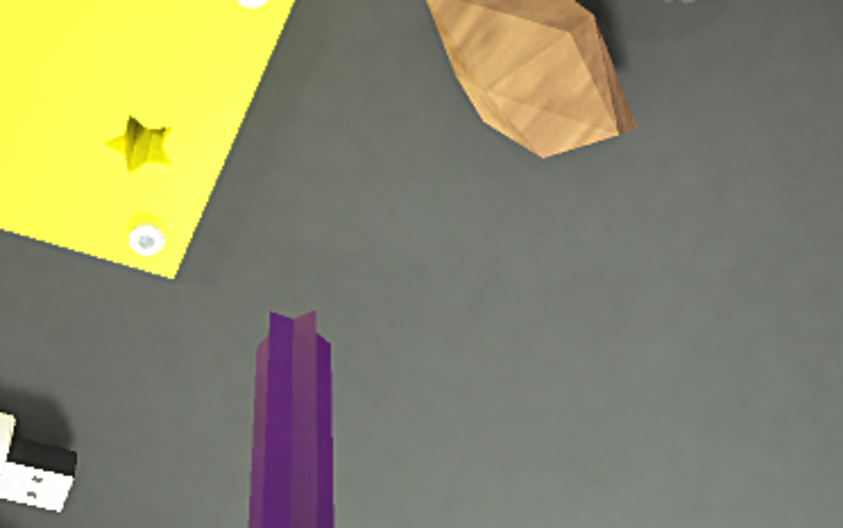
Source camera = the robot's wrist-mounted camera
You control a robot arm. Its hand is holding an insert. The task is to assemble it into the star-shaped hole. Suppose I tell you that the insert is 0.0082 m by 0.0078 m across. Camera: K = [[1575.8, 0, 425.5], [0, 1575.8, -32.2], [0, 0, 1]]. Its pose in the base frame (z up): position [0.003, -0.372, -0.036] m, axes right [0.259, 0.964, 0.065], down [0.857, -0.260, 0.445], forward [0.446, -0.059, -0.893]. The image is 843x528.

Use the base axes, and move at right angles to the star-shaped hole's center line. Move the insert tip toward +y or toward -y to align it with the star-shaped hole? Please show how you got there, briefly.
Move to the right ≈ -20.2 mm, along [0.39, 0.92, 0.00]
Move further from the camera ≈ 1.5 mm, along [0.92, -0.39, 0.00]
y: -20.2 × 0.92 + 1.5 × -0.39 = -19.2 mm
So: -y
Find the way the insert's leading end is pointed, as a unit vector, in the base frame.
[0.00, 0.00, -1.00]
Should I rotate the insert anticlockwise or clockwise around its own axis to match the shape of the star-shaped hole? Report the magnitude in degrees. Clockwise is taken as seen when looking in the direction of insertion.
clockwise, 22°
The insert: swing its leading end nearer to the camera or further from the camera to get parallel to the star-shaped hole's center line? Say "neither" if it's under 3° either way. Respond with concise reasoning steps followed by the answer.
If it were straight, the insert would be seen about 40° from end-on
It's seen about 40° from end-on
Its tail end leans 40 - 40 = 0°
So: neither
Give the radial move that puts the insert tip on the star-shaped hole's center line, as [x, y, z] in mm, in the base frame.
[-6.4, -19.2, 0.0]
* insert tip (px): x=293, y=335
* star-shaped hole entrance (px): x=141, y=144
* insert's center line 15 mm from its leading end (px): x=292, y=432
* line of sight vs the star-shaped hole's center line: 33°
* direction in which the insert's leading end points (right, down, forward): [-0.07, -0.45, 0.89]
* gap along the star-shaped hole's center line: 37.9 mm
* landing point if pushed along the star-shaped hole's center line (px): x=296, y=147
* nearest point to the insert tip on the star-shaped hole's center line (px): x=107, y=334
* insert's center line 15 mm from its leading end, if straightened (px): x=292, y=432
